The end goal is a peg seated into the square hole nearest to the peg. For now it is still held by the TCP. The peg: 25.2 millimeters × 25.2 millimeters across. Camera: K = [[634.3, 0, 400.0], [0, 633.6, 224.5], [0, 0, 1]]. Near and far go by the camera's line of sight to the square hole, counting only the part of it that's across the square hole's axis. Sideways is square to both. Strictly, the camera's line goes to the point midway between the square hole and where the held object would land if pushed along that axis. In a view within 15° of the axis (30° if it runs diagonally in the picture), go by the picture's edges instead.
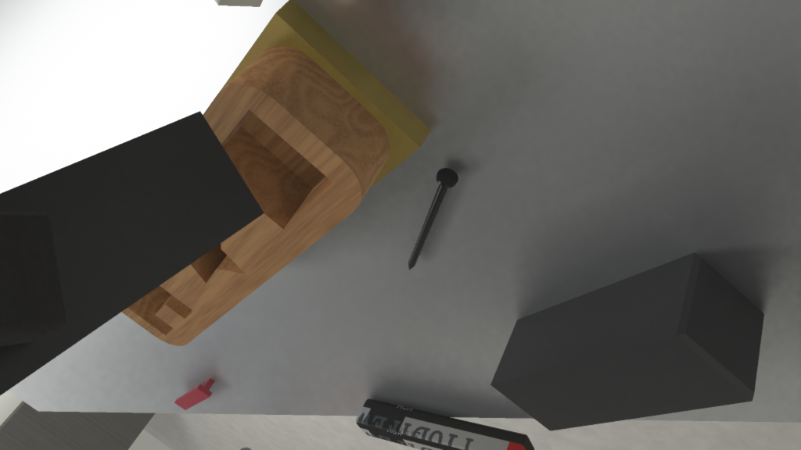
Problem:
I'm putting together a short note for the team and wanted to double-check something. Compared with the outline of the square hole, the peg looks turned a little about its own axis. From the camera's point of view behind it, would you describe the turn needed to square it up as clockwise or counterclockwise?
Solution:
Counterclockwise
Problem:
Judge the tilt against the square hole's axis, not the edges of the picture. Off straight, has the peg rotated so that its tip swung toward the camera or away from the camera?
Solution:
Away from the camera
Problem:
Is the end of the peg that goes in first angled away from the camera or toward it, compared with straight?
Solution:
away
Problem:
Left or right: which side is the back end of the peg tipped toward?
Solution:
Left
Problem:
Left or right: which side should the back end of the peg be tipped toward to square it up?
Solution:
Right
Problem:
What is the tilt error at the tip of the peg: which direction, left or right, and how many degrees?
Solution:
Right, 13°
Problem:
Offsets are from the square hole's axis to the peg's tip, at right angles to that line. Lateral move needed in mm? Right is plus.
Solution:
10 mm
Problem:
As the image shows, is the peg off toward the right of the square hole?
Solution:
No
